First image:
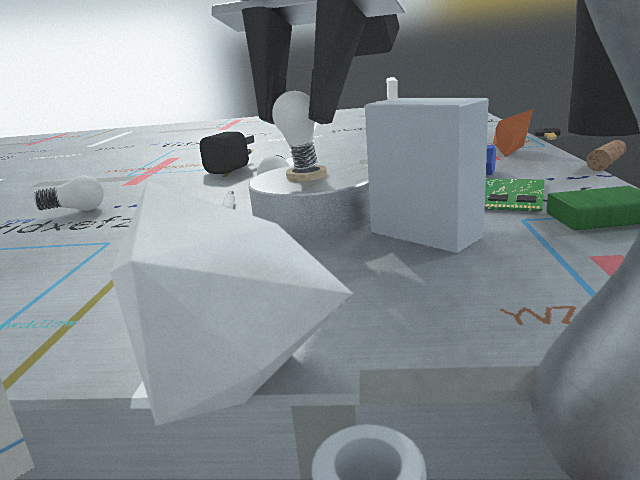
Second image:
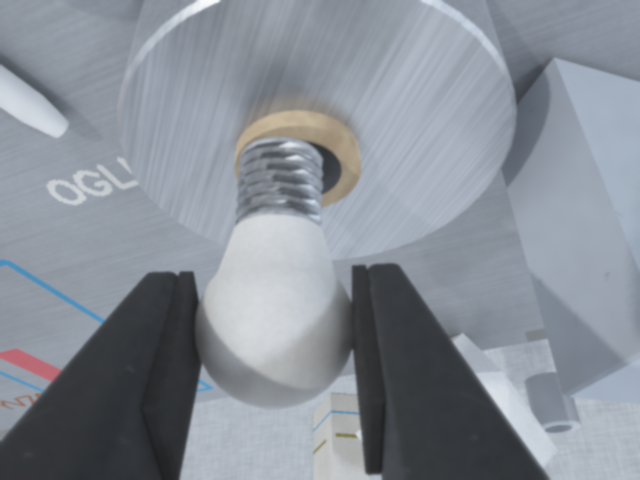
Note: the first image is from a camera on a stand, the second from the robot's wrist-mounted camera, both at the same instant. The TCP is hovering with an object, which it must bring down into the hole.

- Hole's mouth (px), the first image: x=306, y=169
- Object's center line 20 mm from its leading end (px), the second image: x=277, y=270
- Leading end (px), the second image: x=281, y=158
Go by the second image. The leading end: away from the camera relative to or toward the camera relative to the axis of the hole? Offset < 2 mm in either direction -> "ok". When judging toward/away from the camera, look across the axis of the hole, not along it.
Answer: Toward
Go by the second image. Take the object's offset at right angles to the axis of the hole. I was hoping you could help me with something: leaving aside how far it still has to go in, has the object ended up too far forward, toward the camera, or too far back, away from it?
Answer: forward
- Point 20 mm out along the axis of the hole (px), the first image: x=302, y=132
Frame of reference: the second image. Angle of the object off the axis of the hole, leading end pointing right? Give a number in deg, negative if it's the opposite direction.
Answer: 1
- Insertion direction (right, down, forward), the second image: [-0.02, -0.82, 0.57]
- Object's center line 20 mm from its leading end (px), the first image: x=298, y=130
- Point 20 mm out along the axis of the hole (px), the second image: x=298, y=268
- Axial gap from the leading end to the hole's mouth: 1 mm
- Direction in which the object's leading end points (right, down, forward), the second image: [0.00, -0.91, 0.41]
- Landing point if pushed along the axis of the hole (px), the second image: x=281, y=152
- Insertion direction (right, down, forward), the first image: [0.09, 0.93, 0.36]
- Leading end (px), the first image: x=305, y=165
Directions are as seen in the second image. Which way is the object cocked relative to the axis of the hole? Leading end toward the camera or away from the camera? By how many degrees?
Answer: Toward, 11 degrees
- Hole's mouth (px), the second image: x=298, y=172
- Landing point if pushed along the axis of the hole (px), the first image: x=306, y=167
